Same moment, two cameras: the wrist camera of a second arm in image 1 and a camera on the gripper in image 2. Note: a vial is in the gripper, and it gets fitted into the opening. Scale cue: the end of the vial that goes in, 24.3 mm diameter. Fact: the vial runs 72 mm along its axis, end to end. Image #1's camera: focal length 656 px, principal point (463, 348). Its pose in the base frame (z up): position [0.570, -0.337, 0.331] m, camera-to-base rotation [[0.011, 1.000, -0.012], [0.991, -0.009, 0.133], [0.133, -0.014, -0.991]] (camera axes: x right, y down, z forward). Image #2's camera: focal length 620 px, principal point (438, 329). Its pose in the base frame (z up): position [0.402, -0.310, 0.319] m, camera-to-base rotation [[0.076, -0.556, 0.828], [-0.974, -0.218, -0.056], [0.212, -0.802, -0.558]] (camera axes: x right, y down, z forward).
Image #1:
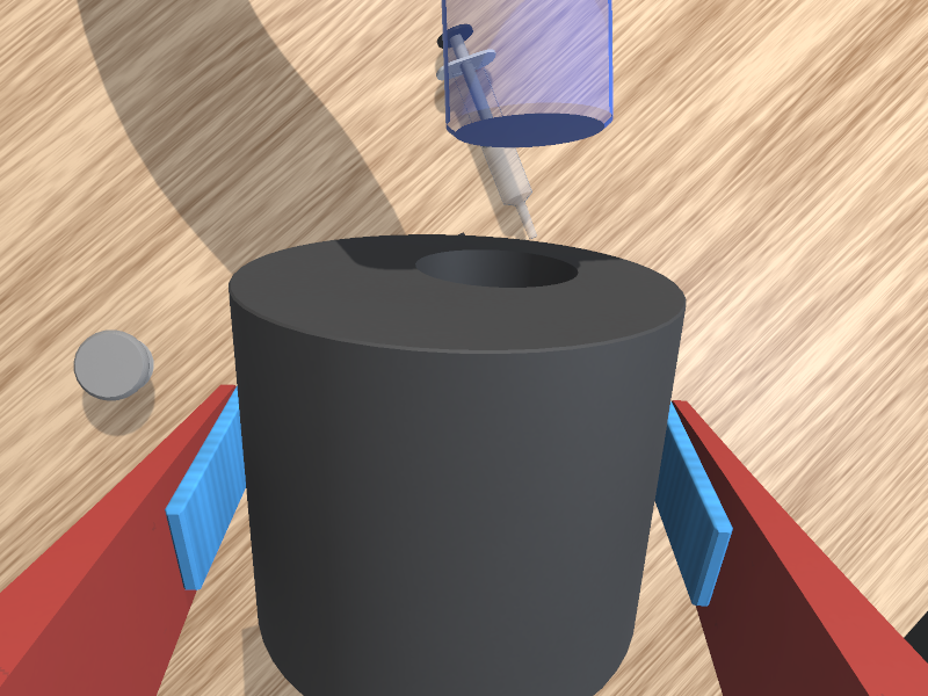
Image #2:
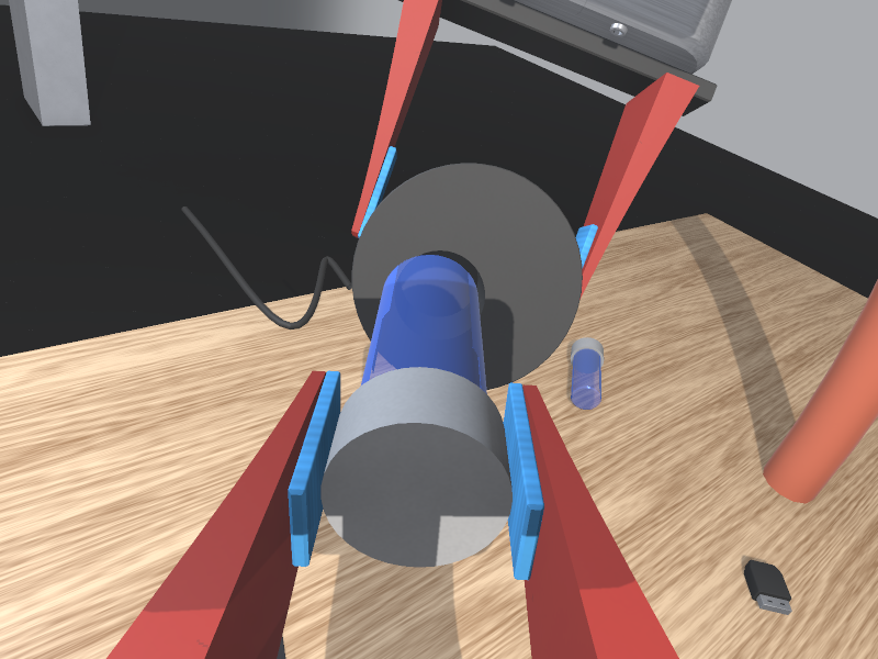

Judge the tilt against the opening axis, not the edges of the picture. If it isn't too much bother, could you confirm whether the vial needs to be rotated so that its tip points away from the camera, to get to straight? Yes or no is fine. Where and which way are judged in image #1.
Yes
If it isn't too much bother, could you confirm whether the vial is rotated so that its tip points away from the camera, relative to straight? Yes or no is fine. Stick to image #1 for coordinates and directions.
No
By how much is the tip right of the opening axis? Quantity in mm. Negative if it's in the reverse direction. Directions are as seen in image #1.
+4
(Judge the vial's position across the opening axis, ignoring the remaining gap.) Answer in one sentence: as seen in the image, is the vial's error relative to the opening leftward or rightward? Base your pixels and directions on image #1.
Its error is rightward.
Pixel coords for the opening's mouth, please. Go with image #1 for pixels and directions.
(496, 266)
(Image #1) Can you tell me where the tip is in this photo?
(528, 132)
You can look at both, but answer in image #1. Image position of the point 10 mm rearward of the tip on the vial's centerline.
(527, 61)
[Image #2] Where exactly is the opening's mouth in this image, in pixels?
(439, 295)
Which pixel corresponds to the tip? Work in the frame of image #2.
(430, 298)
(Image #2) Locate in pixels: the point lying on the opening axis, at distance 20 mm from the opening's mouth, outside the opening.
(440, 309)
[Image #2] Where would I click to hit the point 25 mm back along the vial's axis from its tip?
(426, 347)
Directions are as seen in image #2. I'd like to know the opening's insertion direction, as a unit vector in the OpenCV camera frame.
[0.00, -0.23, 0.97]
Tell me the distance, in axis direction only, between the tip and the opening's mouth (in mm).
21
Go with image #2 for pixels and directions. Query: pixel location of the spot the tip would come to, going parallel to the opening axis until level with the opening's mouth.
(430, 285)
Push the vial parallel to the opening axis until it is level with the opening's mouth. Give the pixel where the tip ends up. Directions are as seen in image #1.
(519, 270)
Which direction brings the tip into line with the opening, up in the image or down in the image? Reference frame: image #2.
down
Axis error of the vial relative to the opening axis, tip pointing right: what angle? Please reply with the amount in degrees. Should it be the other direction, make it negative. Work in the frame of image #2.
+1.2
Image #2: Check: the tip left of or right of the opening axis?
left
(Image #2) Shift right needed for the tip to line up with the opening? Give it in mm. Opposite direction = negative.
+3
